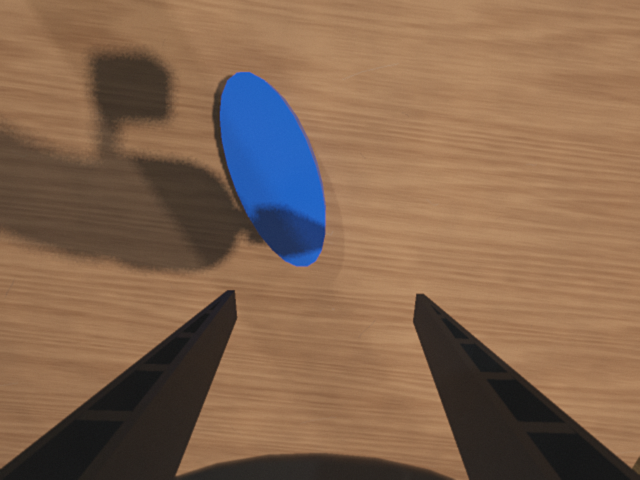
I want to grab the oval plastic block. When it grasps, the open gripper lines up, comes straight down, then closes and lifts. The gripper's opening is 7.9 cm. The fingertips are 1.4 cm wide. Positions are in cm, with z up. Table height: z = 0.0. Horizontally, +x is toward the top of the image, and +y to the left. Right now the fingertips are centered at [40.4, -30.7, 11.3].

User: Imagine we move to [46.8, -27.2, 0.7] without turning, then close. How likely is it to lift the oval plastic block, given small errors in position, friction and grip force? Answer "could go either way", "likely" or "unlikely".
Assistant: likely

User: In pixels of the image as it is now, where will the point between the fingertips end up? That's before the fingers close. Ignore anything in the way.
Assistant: [275, 144]
